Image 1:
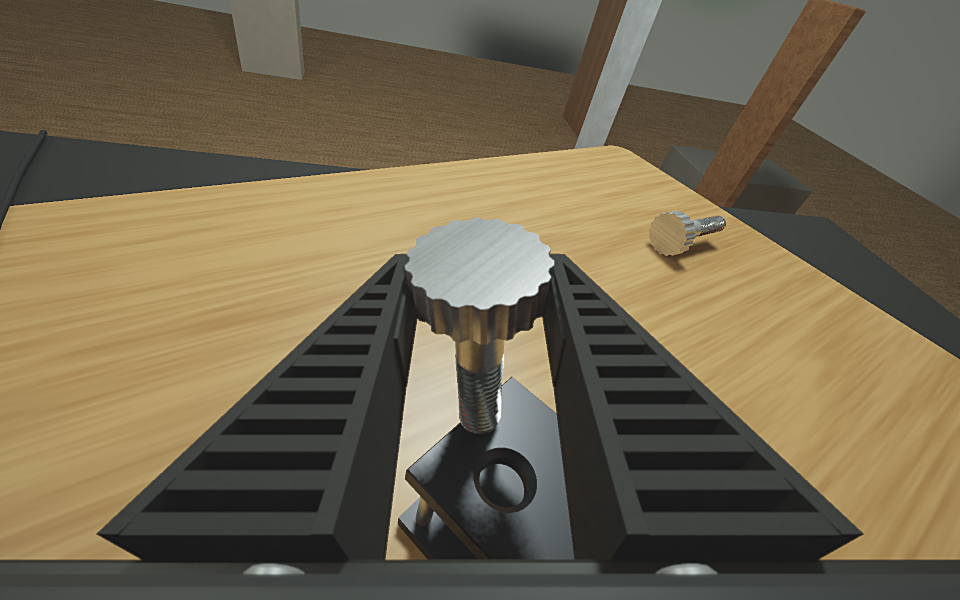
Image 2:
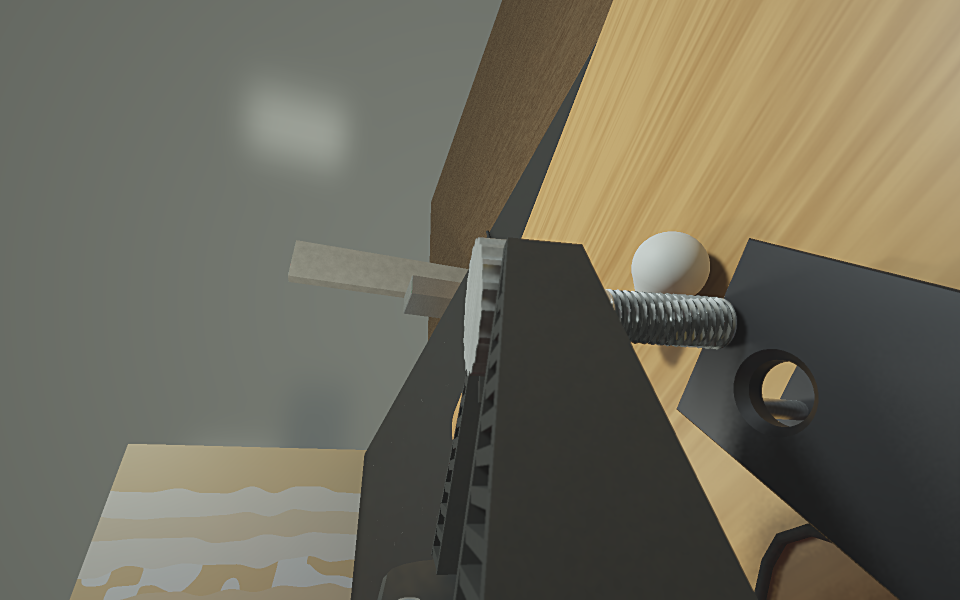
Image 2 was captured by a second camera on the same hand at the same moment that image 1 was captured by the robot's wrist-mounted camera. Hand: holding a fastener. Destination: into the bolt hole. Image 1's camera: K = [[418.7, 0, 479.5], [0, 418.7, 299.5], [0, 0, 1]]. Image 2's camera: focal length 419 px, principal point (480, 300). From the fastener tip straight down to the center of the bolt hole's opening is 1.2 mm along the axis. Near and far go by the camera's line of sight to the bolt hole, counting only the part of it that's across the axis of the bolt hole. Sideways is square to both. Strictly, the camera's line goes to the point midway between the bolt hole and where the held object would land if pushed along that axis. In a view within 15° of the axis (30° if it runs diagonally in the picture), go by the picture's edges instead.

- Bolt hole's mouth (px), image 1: (505, 478)
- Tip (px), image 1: (479, 416)
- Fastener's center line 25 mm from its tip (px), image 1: (479, 361)
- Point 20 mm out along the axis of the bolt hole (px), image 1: (525, 441)
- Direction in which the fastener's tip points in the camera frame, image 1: [0.00, 0.73, 0.68]
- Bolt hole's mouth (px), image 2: (771, 392)
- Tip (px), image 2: (719, 323)
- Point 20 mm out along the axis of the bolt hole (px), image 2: (693, 384)
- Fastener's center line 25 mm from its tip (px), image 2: (616, 316)
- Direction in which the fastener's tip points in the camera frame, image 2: [0.99, 0.07, 0.14]
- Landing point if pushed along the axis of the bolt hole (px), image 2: (723, 323)
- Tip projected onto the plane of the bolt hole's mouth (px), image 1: (478, 418)

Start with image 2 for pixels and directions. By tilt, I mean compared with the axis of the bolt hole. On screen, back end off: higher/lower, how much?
Lower, 3.6°

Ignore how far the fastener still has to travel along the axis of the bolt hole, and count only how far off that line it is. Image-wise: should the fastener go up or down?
Down

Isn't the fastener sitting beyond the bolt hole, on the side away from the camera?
Yes

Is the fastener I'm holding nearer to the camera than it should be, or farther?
It's farther than it should be.

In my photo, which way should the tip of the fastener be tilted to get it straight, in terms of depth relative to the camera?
Away from the camera

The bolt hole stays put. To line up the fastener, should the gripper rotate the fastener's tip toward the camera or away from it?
Rotate the tip 10.4° away from the camera.

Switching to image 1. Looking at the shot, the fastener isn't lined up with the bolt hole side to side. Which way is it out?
Left

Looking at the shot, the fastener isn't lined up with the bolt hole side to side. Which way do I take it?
Right
